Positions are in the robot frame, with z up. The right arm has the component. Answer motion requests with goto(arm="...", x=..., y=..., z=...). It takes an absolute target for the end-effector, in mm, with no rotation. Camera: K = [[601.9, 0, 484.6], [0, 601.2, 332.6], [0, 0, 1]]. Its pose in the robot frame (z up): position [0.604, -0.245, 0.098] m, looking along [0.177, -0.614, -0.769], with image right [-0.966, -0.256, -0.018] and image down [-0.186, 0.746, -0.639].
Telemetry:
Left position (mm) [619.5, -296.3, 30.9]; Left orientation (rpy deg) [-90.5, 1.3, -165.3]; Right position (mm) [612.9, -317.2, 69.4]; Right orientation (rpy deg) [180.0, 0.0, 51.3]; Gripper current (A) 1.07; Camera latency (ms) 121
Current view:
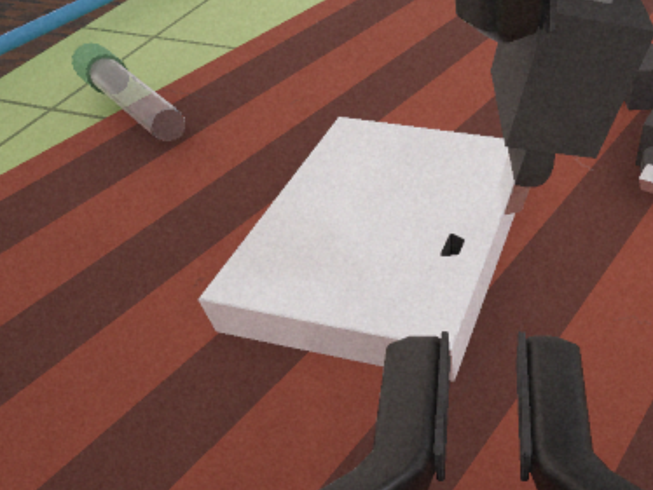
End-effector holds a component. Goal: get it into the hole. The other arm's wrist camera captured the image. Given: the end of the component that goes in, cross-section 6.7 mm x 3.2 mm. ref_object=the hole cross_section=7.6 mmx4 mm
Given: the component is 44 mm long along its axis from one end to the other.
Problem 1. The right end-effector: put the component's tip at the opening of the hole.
goto(arm="right", x=629.2, y=-335.1, z=40.9)
